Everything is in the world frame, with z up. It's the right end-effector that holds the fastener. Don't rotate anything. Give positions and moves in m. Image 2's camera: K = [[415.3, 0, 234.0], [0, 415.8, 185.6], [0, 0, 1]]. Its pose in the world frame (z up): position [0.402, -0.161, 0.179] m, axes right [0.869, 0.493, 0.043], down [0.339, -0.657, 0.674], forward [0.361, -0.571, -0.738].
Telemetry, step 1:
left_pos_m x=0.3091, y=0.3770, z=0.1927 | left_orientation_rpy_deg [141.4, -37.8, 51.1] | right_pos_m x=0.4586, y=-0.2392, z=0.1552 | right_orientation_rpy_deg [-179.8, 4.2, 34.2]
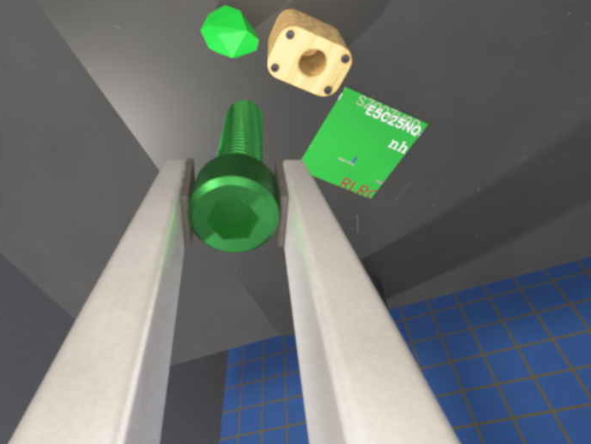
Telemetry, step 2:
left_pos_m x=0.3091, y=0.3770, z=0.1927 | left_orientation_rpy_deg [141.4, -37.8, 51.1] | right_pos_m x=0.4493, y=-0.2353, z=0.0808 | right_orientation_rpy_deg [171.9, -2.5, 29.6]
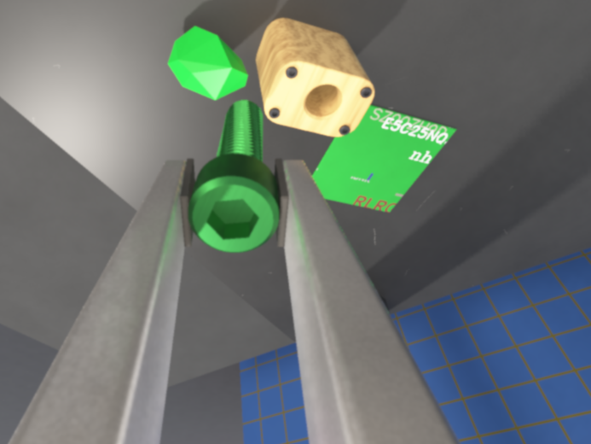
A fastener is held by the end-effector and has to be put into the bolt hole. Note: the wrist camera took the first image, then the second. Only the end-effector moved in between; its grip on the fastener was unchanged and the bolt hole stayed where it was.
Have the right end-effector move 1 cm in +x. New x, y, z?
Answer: x=0.4593, y=-0.2353, z=0.0808
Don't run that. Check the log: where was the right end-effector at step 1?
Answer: x=0.4586, y=-0.2392, z=0.1552
